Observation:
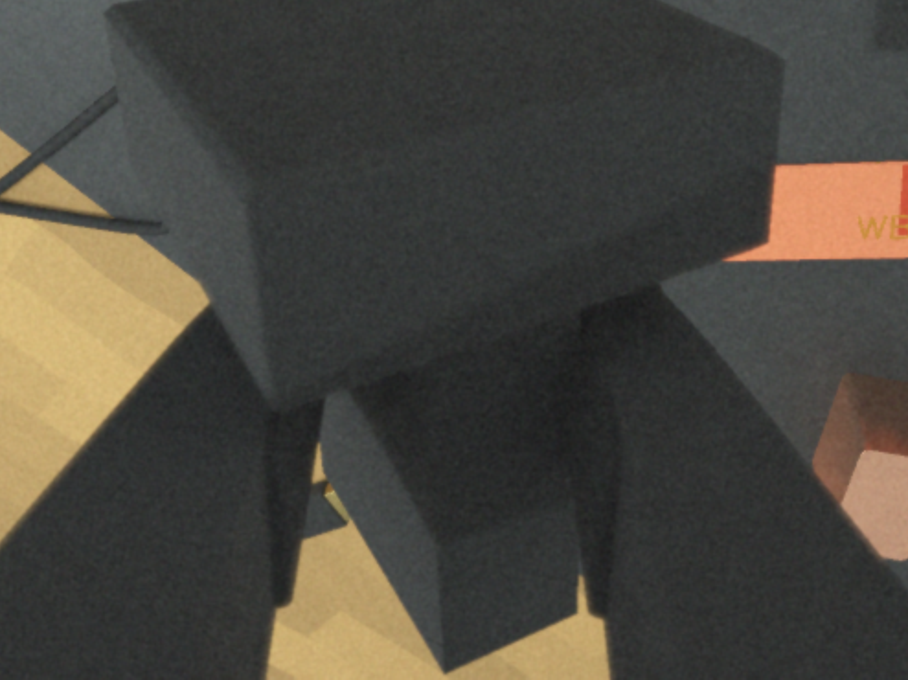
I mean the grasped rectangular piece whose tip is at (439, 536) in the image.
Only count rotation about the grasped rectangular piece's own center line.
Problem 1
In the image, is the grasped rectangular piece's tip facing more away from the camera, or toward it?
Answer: away

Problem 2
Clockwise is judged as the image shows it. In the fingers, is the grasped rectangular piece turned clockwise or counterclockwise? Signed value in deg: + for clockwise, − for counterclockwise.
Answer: -28

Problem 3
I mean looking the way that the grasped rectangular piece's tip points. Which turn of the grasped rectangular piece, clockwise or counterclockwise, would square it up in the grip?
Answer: clockwise
